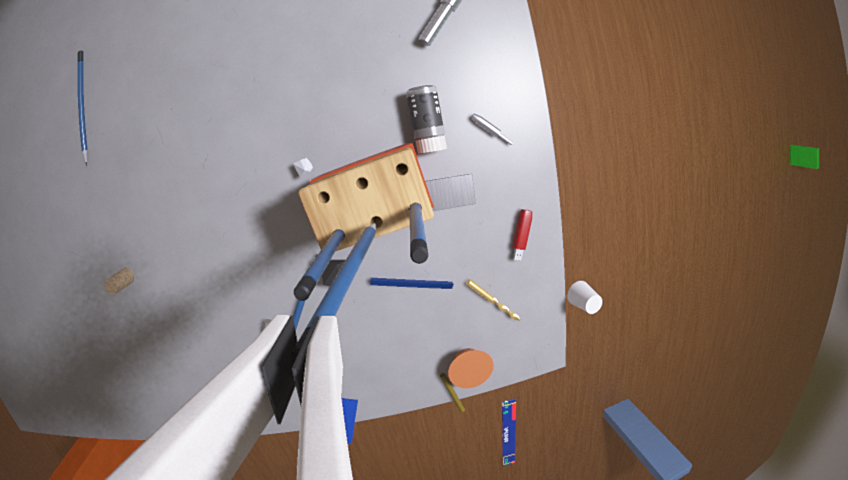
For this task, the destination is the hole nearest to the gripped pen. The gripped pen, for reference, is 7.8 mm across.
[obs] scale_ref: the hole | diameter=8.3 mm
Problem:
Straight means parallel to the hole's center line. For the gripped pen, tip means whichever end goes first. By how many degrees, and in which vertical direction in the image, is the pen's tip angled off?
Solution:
5° up
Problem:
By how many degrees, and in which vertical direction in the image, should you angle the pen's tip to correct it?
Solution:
5° down
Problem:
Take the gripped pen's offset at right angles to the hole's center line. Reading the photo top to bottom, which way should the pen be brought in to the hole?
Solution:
Toward the bottom
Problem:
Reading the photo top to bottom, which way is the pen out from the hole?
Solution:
Toward the top
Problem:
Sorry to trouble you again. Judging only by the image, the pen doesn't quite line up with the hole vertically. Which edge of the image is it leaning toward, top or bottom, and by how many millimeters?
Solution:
Top, 2 mm
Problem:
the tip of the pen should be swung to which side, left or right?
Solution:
left
